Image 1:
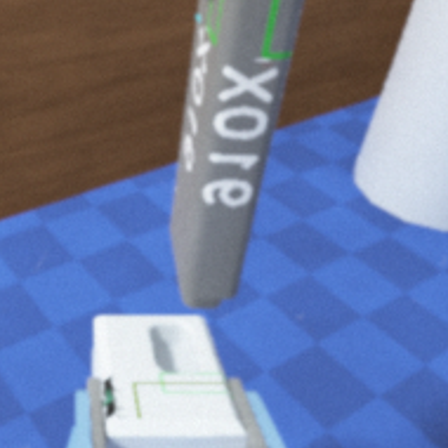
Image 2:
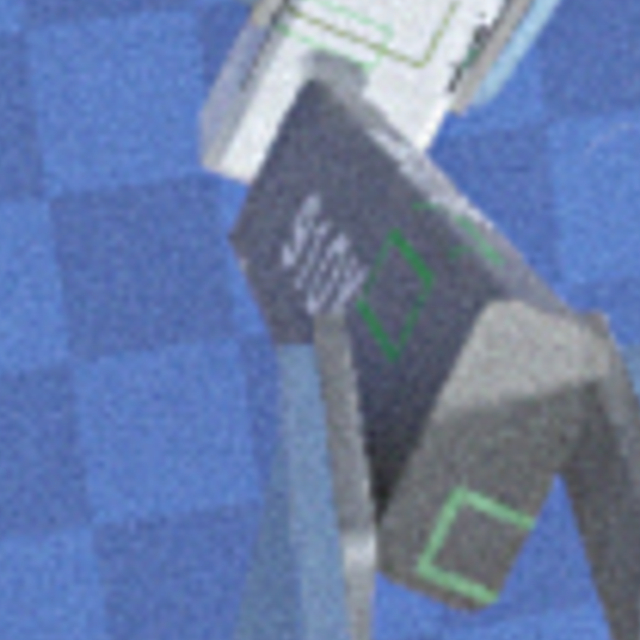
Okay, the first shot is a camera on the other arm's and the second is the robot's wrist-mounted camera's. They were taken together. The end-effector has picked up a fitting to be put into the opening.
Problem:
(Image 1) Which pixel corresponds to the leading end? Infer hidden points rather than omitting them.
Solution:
[197, 282]
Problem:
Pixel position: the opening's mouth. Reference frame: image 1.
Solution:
[175, 346]
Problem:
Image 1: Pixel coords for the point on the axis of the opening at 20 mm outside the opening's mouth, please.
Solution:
[183, 260]
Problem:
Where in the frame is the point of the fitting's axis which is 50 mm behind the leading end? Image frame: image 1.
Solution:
[239, 39]
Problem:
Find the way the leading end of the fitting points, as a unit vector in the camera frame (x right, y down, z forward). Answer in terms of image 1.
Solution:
[-0.01, 0.81, 0.59]
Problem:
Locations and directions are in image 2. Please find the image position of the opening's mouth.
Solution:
[311, 113]
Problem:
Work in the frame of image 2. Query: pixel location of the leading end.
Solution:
[294, 163]
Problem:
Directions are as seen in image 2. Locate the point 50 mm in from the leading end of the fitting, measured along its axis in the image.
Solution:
[402, 325]
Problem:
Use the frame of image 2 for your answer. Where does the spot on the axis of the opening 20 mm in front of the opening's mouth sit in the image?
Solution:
[326, 192]
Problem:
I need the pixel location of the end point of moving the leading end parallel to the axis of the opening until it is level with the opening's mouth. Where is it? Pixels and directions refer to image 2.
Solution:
[285, 106]
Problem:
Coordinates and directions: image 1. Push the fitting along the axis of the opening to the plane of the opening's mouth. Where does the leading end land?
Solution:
[190, 345]
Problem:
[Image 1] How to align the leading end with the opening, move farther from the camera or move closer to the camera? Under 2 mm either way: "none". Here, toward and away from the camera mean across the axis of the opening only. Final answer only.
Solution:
none
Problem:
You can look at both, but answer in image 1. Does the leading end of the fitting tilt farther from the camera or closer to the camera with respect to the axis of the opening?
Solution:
Farther
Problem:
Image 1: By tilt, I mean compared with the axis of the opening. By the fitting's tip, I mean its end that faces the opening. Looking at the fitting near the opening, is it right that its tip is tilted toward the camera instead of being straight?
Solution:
No
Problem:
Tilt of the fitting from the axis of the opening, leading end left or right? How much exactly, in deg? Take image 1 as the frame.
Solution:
Left, 2°
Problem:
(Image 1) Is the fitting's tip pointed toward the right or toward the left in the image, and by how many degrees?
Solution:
Toward the left, 2°
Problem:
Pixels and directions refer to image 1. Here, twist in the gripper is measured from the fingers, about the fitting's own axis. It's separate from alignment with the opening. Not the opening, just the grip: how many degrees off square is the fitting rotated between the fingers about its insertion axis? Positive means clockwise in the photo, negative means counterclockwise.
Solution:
26°
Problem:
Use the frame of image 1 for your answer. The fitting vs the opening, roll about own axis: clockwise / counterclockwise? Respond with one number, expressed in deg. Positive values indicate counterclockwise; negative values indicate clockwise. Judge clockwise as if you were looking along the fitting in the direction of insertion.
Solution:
-2
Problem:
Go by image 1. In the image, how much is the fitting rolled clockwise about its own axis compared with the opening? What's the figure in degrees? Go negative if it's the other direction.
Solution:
2
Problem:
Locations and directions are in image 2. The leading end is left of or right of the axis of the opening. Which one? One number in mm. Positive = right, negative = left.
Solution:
-2.9
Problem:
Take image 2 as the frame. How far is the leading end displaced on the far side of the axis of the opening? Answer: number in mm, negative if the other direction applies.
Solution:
-1.5
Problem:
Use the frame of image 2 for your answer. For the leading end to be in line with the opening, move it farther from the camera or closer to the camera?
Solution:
Farther
